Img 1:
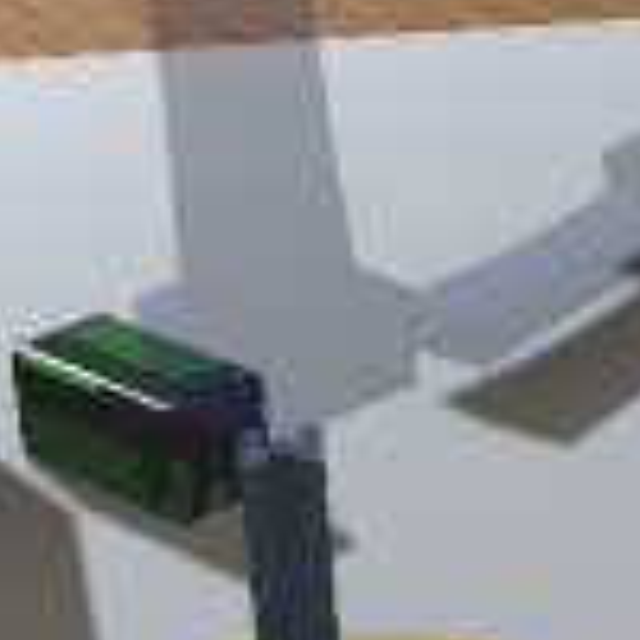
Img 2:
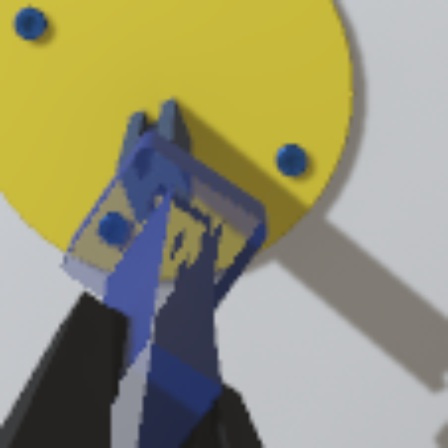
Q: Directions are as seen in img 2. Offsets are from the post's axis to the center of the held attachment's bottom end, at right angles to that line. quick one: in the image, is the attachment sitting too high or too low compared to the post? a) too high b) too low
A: b
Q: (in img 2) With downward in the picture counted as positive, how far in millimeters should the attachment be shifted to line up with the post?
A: -3.5 mm
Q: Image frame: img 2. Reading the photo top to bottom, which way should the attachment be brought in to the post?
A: Toward the top
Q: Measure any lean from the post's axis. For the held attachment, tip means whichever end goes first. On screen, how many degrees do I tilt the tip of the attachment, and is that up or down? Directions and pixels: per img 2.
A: 2°, down
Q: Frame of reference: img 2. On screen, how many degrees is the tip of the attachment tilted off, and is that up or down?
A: 2°, up
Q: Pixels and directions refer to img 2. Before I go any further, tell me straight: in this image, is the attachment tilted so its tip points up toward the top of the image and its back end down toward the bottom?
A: Yes
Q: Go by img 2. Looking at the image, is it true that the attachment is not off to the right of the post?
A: No
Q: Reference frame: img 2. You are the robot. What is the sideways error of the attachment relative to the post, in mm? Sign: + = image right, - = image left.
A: +2.1 mm
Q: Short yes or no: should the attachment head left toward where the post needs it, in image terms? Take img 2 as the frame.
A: Yes
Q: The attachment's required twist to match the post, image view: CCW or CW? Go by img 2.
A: CW
